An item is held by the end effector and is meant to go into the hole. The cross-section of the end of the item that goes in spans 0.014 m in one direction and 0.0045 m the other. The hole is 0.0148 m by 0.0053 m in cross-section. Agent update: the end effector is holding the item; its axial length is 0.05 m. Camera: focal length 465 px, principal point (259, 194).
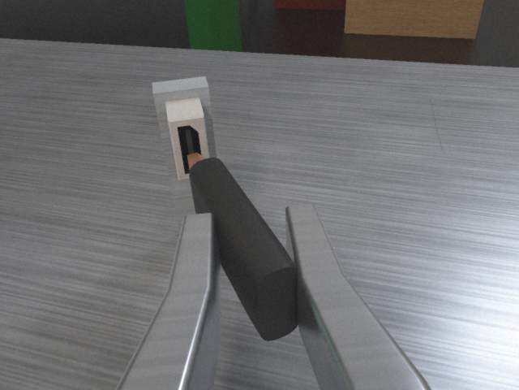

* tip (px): (198, 174)
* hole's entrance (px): (190, 150)
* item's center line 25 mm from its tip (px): (231, 228)
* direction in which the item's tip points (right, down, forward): [-0.41, -0.53, 0.74]
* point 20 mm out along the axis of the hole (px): (198, 192)
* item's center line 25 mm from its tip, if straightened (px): (210, 233)
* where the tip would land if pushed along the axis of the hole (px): (197, 167)

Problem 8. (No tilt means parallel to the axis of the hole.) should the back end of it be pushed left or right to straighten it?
left

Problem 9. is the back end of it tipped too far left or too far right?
right

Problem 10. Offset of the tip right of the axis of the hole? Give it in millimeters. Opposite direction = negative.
0.7

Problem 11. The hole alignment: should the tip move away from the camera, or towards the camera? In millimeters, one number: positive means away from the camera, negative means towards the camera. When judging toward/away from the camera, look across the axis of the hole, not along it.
-5.8

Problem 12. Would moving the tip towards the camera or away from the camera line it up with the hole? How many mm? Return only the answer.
5.8 mm towards
